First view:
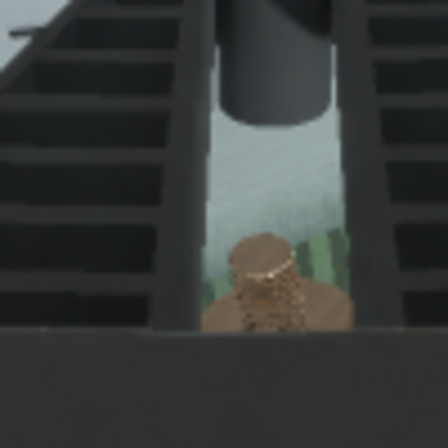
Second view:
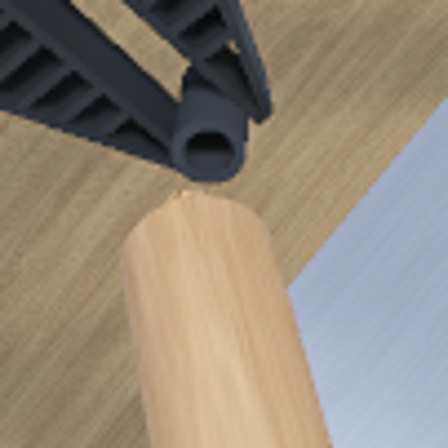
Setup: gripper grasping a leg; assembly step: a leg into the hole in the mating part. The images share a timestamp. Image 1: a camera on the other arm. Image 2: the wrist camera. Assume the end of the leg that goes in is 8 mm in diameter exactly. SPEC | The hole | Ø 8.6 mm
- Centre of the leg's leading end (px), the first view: x=260, y=253
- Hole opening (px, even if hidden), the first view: x=274, y=100
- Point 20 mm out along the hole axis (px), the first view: x=275, y=245
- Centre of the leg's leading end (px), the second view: x=185, y=210
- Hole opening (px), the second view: x=208, y=152
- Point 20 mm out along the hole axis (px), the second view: x=203, y=213
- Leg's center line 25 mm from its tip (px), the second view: x=206, y=302
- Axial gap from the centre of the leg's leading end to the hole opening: 19.7 mm
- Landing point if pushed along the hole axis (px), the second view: x=192, y=150
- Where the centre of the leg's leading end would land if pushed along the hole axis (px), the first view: x=257, y=109
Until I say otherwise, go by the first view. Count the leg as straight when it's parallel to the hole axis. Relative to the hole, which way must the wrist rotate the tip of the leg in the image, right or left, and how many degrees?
Right, 8 degrees
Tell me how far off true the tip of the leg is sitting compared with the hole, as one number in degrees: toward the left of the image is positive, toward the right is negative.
8°
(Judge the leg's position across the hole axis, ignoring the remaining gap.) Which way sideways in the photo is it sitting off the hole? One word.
left
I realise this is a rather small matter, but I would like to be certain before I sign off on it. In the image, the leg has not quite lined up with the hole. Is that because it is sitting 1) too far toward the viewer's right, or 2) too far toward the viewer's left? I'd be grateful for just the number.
2
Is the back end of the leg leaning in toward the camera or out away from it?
away
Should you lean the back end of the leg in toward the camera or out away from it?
toward
